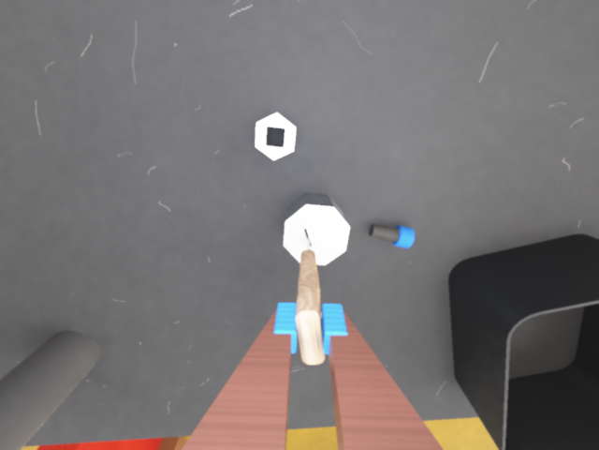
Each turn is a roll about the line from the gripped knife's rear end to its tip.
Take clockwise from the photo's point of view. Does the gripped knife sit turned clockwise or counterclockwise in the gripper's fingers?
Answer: Counterclockwise
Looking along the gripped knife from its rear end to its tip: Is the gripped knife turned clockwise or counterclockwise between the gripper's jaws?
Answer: Counterclockwise
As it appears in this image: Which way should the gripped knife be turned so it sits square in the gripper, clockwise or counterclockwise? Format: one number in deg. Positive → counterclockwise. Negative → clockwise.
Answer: -9
